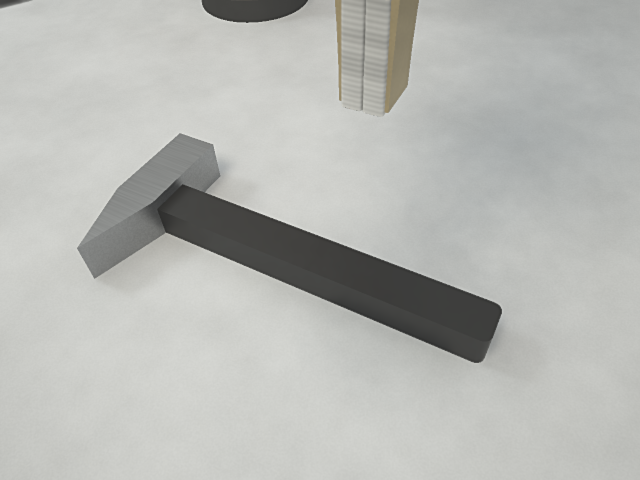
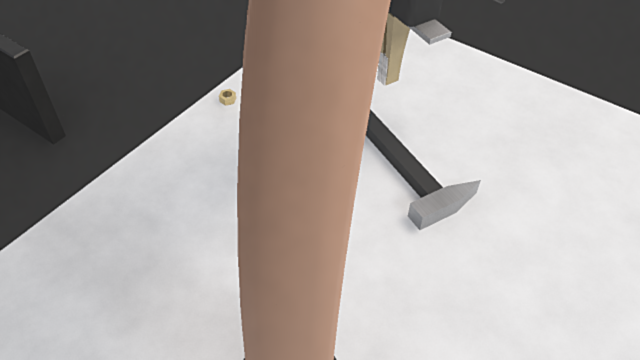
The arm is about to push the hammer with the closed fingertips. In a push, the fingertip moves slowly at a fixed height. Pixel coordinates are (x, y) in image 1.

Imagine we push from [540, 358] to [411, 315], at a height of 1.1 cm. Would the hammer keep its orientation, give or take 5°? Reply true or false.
true
